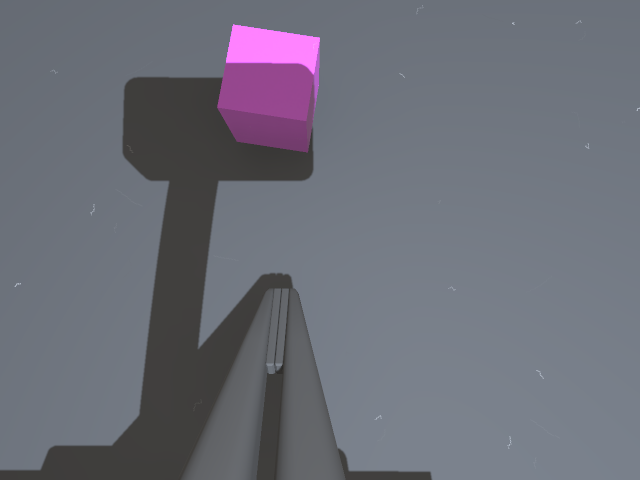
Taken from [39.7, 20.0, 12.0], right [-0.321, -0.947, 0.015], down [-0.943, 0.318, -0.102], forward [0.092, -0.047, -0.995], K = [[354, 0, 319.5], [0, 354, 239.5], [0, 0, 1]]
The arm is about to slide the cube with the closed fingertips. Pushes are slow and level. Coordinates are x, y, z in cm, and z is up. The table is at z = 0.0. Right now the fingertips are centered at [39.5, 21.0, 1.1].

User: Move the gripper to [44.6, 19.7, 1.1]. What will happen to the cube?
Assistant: It slides along with almost no turn.

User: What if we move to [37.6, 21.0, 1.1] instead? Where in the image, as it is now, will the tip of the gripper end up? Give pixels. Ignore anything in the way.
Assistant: [301, 353]

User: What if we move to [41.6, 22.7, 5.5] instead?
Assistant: [138, 225]
